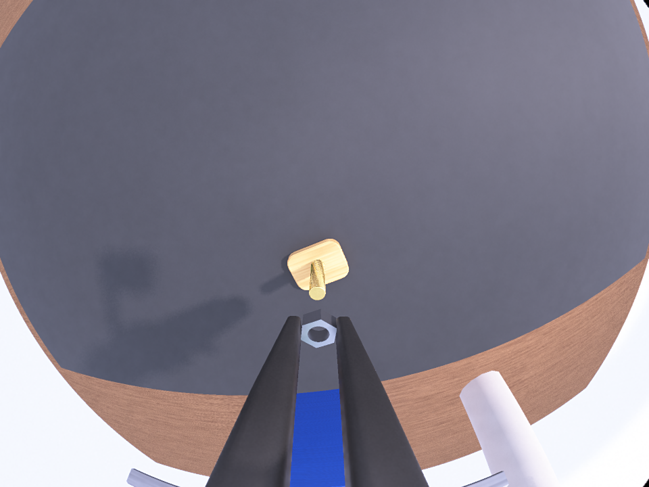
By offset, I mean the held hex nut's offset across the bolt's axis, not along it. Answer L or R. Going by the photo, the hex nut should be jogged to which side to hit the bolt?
L
